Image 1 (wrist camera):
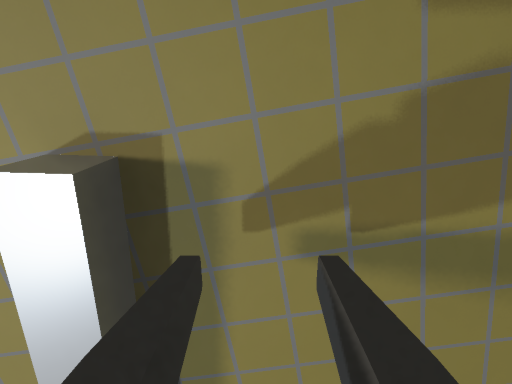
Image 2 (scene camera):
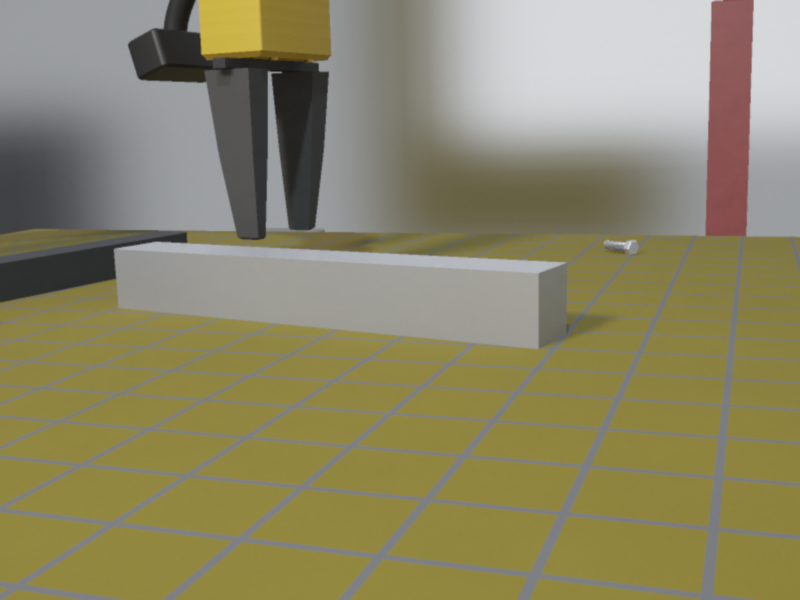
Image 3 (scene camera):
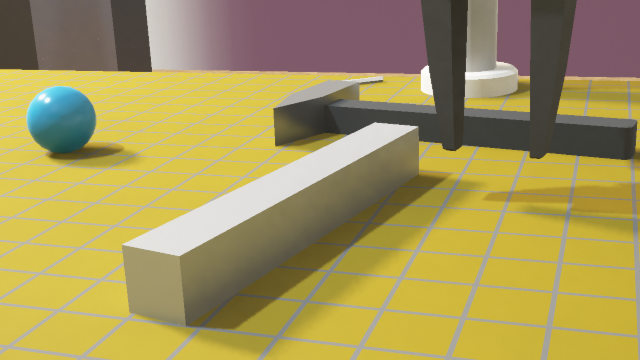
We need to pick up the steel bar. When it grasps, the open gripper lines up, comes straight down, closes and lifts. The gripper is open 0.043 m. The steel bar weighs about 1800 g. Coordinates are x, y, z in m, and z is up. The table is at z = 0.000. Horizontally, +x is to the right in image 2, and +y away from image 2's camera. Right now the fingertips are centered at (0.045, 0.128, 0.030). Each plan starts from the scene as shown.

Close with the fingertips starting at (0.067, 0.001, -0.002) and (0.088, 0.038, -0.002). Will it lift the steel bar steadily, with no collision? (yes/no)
no

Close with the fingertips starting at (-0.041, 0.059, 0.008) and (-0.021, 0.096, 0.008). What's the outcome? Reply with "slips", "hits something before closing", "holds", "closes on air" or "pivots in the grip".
pivots in the grip

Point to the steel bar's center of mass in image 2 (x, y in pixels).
(319, 287)
